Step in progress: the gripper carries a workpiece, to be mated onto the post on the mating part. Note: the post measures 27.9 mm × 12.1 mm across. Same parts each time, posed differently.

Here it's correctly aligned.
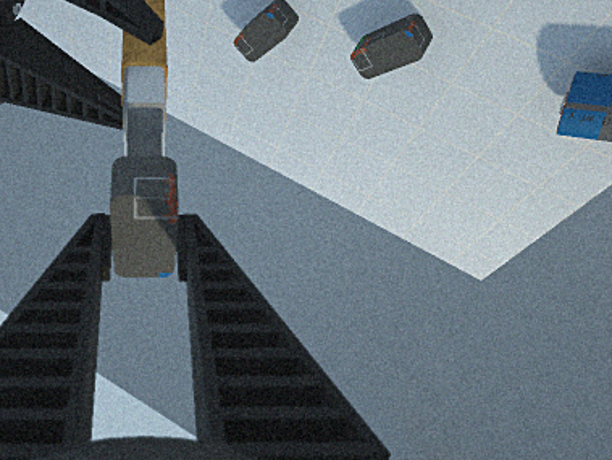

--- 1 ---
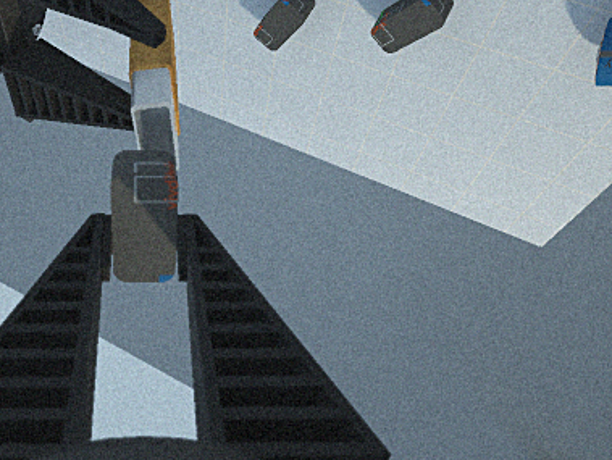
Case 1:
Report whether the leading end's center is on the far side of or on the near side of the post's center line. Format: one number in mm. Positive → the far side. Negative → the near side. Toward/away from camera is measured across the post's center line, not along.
-3.2
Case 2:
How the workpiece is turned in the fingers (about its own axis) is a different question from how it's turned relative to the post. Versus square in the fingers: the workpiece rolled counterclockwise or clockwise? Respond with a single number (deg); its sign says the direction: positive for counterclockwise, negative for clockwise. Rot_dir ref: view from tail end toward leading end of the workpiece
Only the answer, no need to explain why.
0
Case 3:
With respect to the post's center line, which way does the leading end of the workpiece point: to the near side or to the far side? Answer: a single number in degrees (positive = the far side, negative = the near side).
17
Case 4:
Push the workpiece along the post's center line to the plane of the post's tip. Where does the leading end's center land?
(144, 132)

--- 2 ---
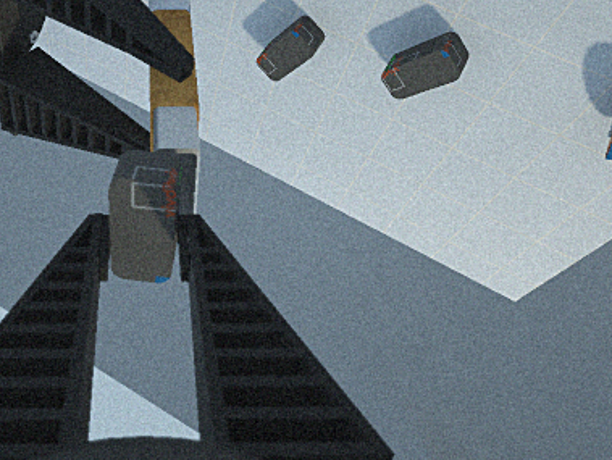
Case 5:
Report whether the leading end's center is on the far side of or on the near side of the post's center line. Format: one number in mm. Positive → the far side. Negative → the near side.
0.4
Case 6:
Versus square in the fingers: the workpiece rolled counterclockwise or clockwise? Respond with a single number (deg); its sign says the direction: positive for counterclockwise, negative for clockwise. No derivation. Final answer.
-1
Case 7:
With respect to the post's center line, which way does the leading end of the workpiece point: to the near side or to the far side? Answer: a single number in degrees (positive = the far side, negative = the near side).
11
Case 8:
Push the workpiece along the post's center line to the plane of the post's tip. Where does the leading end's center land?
(149, 189)

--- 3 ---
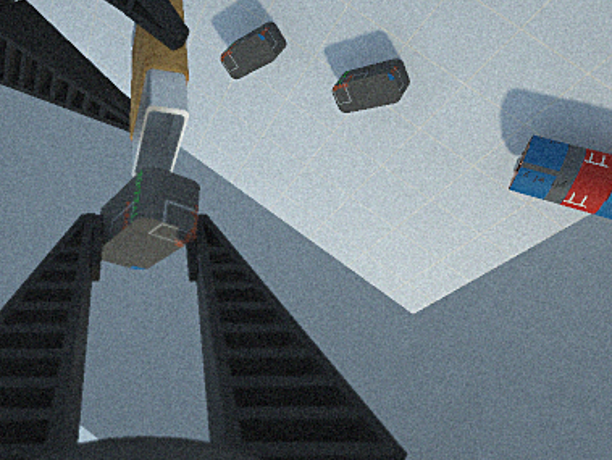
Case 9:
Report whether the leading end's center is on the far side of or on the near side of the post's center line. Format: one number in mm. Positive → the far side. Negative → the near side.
-1.6
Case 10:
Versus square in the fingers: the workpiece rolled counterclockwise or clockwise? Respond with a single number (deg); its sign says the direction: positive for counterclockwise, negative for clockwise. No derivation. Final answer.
-26
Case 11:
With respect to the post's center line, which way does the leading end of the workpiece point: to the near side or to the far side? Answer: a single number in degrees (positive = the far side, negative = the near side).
-16
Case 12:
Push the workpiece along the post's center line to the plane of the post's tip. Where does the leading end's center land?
(147, 142)

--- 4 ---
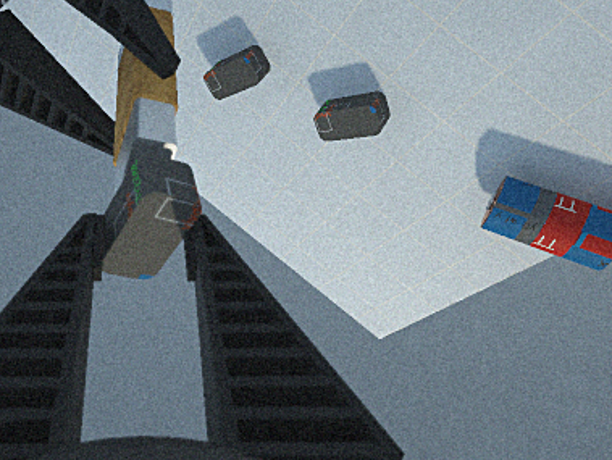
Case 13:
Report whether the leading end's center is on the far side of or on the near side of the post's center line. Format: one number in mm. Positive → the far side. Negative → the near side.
-2.6
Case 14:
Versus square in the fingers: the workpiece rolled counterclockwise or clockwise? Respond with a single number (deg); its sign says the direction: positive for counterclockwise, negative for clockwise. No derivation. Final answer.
-25
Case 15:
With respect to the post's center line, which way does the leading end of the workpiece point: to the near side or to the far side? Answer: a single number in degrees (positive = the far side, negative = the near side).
0
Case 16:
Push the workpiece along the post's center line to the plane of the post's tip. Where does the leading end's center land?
(142, 171)
